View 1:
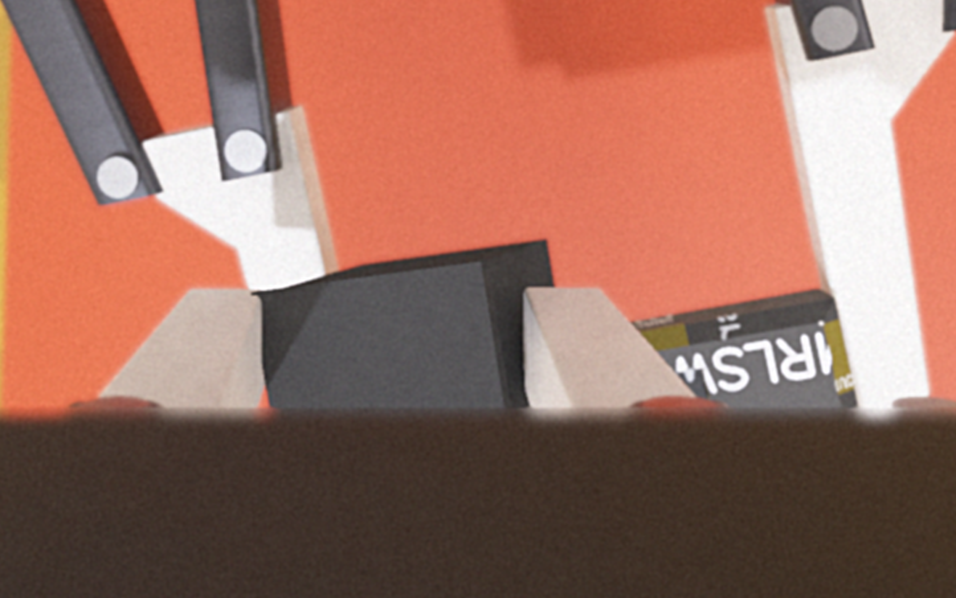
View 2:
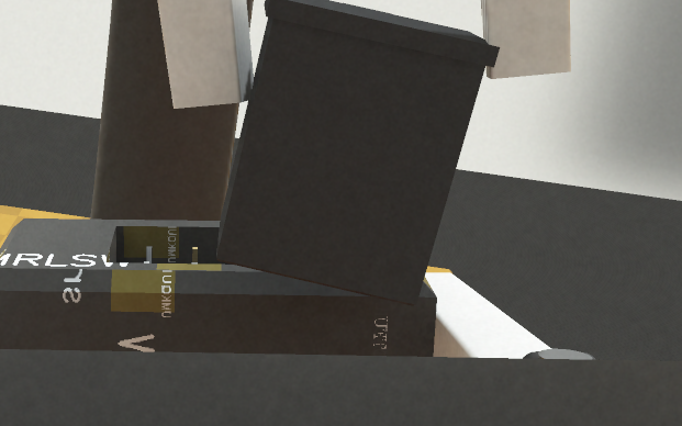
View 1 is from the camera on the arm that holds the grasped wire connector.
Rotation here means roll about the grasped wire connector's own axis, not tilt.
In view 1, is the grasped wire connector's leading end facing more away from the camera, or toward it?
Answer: away
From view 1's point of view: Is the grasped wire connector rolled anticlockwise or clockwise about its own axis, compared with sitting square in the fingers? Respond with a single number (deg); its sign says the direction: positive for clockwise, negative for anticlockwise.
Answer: -9
